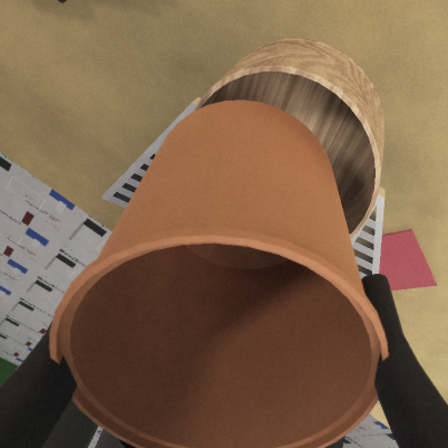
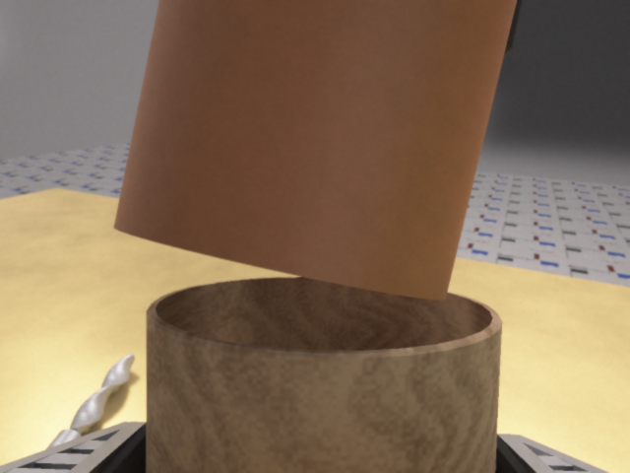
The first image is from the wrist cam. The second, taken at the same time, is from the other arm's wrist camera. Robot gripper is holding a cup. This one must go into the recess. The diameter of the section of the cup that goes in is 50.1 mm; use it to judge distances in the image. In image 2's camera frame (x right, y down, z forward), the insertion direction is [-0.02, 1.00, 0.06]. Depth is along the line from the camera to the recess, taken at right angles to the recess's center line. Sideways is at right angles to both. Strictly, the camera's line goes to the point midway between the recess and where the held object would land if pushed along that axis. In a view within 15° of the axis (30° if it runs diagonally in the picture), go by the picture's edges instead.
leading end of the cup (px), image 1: x=244, y=196
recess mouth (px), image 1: x=278, y=177
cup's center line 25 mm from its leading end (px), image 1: x=238, y=245
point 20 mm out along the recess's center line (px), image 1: x=261, y=212
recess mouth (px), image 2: x=323, y=300
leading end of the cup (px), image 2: x=283, y=261
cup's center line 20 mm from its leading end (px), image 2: x=310, y=137
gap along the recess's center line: 7 mm
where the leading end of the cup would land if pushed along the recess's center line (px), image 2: x=282, y=306
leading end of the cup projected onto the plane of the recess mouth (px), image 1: x=250, y=184
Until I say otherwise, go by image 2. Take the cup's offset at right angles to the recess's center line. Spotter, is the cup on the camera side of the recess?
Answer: Yes
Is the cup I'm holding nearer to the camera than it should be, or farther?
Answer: It's nearer than it should be.
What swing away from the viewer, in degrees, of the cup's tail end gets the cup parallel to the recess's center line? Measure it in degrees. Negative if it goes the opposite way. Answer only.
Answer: -4
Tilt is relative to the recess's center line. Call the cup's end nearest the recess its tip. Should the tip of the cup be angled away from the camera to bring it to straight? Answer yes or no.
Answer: yes
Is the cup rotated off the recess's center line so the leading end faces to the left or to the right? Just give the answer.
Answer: left
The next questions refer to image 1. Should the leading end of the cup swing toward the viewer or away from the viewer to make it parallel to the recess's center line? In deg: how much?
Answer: 6° toward
